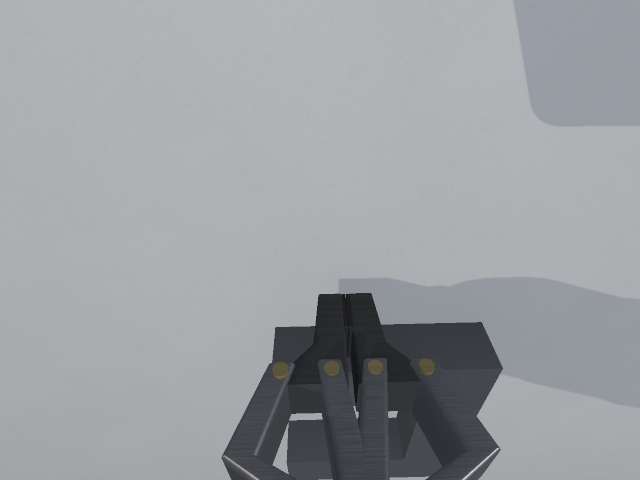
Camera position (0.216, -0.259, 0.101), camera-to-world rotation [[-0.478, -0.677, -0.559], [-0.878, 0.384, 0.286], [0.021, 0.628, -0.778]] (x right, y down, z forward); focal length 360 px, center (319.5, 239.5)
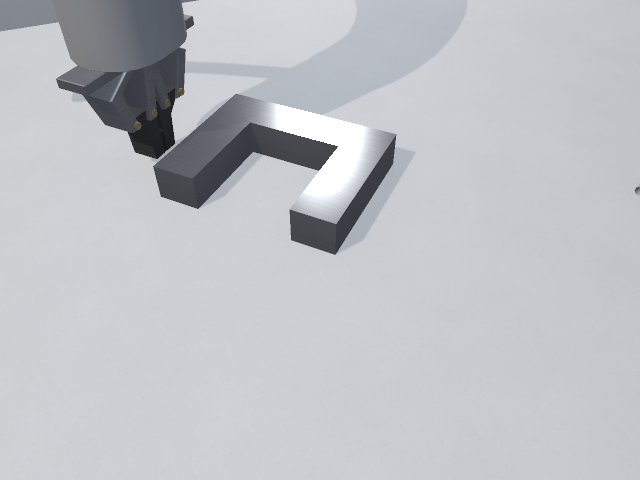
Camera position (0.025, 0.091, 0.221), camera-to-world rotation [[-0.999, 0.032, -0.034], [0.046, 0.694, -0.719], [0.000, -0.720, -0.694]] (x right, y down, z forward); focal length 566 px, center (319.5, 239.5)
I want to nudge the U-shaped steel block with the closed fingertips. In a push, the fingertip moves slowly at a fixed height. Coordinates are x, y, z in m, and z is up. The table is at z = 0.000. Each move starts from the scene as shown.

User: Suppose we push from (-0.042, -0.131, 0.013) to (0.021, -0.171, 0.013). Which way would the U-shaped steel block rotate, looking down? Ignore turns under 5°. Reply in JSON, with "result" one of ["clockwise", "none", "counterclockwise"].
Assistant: {"result": "clockwise"}

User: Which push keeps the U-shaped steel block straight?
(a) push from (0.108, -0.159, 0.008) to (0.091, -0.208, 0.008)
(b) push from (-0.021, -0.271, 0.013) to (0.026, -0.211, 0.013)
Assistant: (b)

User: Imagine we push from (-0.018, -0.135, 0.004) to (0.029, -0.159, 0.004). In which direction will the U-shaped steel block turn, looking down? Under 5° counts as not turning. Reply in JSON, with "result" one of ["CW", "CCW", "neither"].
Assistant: {"result": "CW"}

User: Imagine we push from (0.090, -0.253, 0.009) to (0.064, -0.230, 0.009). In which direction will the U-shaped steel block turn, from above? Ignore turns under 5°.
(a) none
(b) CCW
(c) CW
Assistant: a

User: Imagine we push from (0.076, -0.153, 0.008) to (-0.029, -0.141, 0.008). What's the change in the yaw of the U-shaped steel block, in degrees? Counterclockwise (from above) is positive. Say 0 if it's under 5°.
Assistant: 36

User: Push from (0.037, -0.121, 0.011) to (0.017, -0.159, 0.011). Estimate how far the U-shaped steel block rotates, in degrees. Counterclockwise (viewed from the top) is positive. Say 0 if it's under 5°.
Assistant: 15

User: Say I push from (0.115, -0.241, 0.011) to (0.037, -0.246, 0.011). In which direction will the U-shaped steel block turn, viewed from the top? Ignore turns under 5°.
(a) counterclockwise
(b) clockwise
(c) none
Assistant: b

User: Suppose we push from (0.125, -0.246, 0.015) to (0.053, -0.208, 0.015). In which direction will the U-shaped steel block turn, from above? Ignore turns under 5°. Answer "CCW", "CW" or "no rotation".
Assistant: no rotation

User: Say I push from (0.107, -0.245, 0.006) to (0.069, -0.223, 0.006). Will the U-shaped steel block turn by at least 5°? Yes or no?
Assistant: No

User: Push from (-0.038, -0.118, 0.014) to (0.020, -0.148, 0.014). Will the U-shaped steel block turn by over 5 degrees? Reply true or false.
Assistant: true
